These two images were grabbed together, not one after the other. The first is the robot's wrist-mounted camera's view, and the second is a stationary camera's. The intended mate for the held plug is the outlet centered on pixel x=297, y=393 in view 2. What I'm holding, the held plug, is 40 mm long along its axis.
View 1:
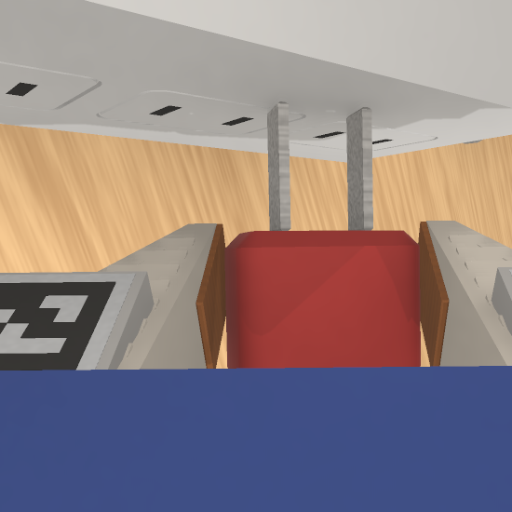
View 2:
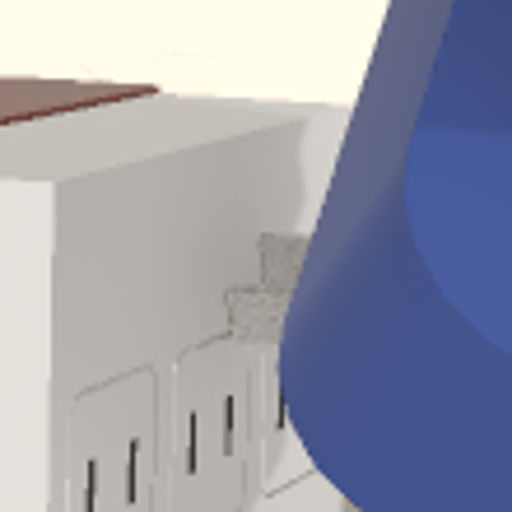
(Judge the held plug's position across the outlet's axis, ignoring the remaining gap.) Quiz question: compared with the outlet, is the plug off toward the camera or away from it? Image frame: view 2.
Toward it
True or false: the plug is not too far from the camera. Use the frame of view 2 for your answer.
True
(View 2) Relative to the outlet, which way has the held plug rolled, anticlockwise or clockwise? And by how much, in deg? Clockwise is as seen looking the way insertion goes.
anticlockwise, 22 degrees
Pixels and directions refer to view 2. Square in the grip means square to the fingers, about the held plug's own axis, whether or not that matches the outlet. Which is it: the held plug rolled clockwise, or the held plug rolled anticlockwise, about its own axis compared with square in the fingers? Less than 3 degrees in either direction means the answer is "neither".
clockwise
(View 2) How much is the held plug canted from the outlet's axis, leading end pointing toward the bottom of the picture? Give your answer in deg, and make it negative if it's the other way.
1
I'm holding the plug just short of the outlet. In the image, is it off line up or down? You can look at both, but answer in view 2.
up
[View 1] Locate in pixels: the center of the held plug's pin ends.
(318, 109)
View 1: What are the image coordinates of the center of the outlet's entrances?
(353, 138)
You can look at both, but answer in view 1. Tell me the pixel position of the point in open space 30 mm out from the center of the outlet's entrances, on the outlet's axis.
(355, 295)
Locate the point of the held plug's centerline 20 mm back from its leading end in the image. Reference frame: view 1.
(321, 244)
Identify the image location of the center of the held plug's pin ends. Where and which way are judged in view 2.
(245, 286)
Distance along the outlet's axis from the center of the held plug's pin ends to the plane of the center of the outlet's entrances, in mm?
0.2 mm
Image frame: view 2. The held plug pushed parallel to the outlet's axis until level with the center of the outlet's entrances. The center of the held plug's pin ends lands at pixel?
(244, 286)
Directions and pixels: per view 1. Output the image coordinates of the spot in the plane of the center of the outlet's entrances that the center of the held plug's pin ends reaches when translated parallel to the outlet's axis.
(318, 107)
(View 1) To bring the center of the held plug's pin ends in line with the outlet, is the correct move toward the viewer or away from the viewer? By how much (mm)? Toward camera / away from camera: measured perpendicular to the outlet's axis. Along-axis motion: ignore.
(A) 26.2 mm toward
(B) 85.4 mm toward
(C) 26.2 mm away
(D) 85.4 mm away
C
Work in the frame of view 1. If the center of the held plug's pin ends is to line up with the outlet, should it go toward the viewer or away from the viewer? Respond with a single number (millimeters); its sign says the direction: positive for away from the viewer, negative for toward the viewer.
26.2
